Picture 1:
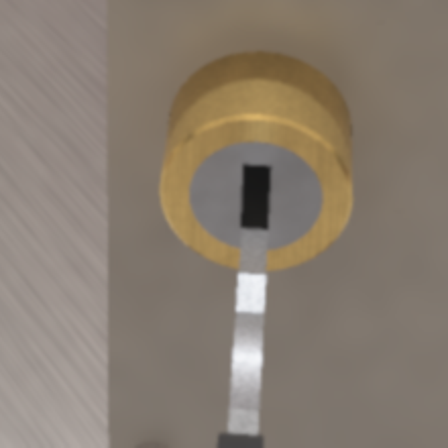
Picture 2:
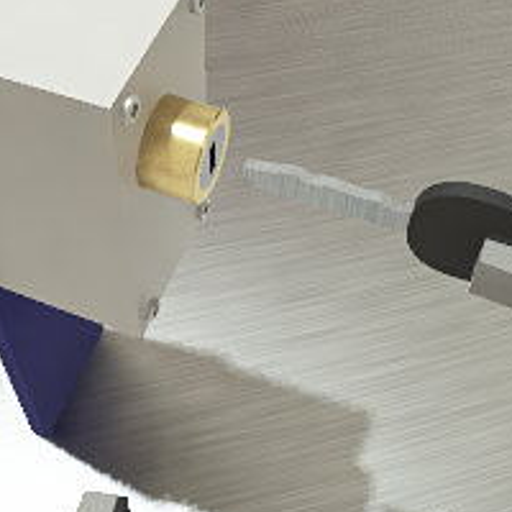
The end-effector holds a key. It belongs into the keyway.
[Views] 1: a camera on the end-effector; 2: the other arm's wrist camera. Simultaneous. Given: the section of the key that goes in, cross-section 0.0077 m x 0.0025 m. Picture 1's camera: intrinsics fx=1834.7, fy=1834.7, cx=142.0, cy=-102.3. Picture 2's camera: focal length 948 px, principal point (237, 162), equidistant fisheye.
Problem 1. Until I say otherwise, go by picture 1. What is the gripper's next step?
It's lined up and straight, so guide it straight in.
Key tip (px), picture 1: (254, 240)
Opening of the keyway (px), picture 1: (255, 197)
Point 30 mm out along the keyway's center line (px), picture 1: (243, 402)
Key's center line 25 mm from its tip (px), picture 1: (244, 419)
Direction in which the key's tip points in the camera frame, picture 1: [0.09, -0.46, 0.88]
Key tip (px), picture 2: (245, 167)
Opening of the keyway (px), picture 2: (212, 157)
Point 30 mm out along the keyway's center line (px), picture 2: (357, 200)
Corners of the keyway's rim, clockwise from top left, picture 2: (215, 139), (215, 165), (210, 175), (209, 149)
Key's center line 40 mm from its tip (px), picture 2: (441, 225)
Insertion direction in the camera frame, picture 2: [-0.94, -0.28, 0.21]
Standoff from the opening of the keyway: 7 mm
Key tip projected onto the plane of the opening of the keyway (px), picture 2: (212, 157)
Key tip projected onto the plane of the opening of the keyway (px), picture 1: (257, 198)
